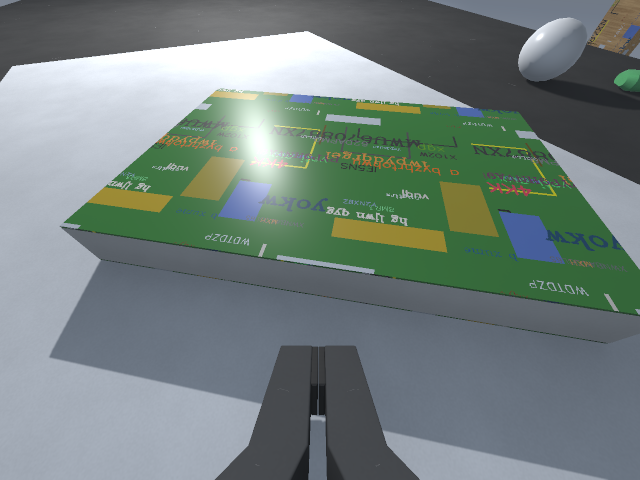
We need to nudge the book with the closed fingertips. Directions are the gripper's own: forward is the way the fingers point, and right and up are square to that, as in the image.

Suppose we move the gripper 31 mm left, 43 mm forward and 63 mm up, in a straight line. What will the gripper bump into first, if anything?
The book

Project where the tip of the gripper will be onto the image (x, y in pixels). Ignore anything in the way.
(245, 159)

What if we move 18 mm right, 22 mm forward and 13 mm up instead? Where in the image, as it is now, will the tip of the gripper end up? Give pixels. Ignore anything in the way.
(365, 290)

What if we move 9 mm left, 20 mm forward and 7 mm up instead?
(295, 305)
